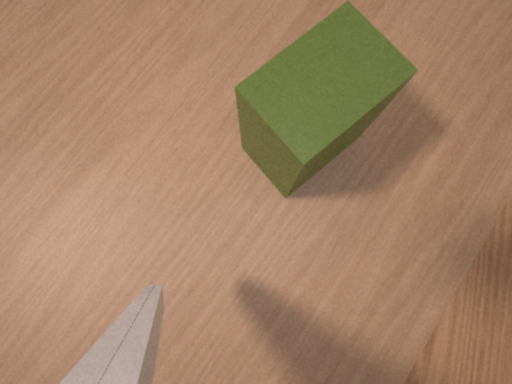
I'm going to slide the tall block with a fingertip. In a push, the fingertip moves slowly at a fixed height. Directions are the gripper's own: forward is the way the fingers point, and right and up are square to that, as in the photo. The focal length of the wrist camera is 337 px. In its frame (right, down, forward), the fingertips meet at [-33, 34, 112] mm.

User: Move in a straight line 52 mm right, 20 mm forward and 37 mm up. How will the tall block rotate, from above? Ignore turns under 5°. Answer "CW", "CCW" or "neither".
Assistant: CCW

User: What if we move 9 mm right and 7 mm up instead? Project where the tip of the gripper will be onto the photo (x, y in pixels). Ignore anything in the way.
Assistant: [183, 273]

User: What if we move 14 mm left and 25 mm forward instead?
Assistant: [140, 257]

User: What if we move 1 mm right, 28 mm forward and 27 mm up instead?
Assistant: [173, 190]

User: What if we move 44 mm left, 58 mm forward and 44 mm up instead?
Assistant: [87, 134]

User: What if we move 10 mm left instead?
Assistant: [126, 292]
